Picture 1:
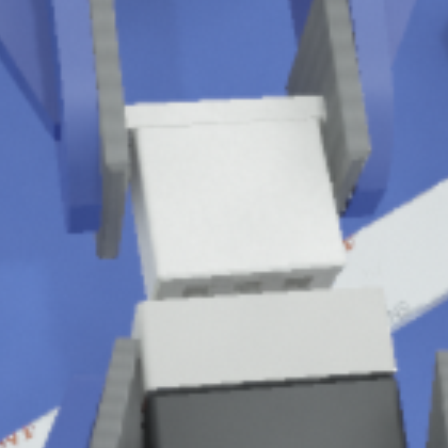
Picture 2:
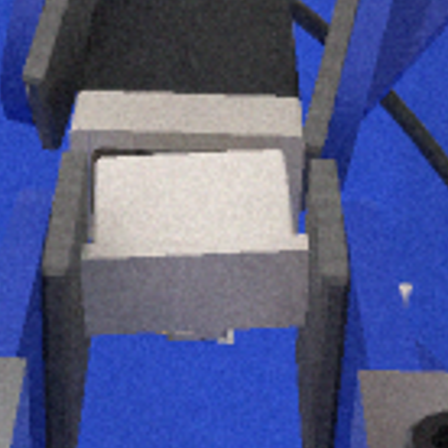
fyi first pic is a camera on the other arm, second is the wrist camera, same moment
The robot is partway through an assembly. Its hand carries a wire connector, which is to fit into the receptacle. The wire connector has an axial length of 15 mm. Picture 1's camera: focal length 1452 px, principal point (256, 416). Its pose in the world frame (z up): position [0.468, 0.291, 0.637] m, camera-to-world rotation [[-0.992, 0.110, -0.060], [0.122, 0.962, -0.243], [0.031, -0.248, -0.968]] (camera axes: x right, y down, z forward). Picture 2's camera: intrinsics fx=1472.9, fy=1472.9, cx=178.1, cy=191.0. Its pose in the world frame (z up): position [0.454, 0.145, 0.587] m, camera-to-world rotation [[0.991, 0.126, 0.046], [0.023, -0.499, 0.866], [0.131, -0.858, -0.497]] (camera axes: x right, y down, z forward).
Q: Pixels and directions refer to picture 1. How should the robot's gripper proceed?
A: Tilt the wire connector's back end 2.8° to the right, pivoting on its leading end. Roll it 3.6° clockwise, as seen from its back end. Move the wire connector 1.6 mm further from the camera. Then slide it straight in.
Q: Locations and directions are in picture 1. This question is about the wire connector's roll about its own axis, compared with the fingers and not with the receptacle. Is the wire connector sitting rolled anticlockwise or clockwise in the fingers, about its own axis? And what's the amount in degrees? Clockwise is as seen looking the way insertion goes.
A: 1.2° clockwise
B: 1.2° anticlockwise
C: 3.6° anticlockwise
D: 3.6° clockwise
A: C
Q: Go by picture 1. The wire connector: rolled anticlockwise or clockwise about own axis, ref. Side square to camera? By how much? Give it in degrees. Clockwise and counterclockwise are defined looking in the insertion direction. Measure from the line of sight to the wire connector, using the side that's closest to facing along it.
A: anticlockwise, 14.8°
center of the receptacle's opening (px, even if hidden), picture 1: (253, 317)
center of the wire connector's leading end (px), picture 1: (247, 287)
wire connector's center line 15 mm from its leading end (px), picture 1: (217, 123)
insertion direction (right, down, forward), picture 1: [0.12, 0.96, -0.26]
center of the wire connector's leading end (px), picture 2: (191, 185)
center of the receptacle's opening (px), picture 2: (185, 188)
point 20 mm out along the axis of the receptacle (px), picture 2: (179, 326)
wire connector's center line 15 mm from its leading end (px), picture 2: (195, 292)
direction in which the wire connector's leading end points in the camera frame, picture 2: [-0.02, -0.54, 0.84]
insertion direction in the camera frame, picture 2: [0.03, -0.52, 0.86]
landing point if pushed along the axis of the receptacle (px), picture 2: (191, 173)
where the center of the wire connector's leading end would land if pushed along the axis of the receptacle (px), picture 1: (250, 311)
